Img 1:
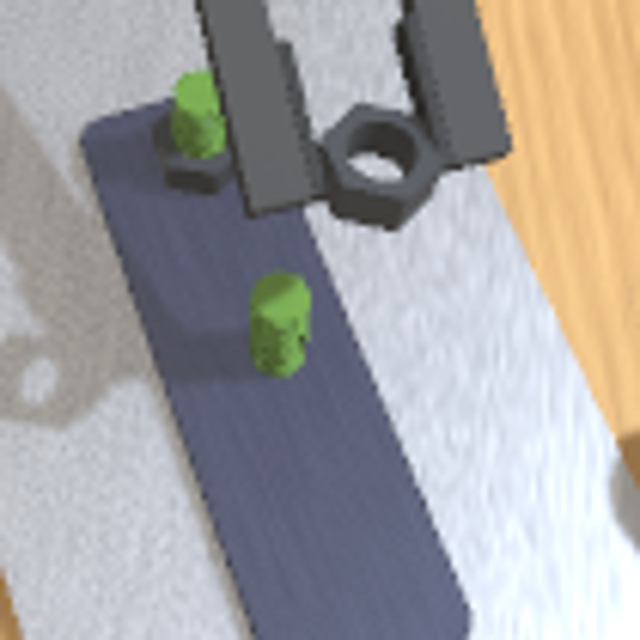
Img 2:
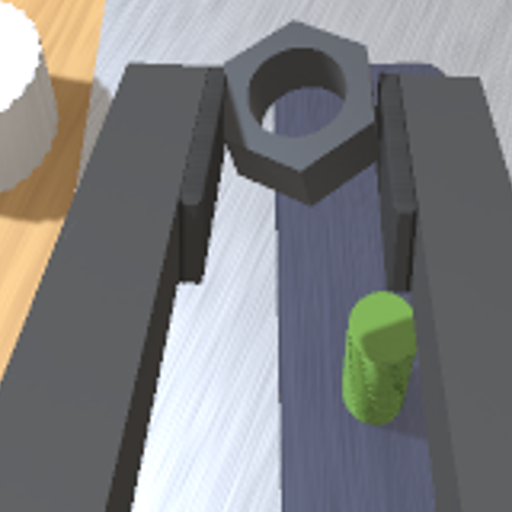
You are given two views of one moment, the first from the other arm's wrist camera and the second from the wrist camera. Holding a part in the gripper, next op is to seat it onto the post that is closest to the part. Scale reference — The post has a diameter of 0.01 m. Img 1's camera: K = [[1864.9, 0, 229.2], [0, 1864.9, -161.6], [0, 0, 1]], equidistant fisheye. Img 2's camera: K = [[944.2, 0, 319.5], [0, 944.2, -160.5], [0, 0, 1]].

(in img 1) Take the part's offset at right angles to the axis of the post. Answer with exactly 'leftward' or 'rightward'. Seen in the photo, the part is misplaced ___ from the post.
rightward
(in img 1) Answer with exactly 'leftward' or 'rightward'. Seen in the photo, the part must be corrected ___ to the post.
leftward
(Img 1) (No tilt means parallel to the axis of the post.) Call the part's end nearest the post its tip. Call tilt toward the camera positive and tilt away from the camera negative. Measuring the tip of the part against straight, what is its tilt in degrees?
+7°
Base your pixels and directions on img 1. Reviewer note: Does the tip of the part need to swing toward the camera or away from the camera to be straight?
The tip needs to swing 7° away from the camera.
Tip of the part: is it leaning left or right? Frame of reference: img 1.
Left.
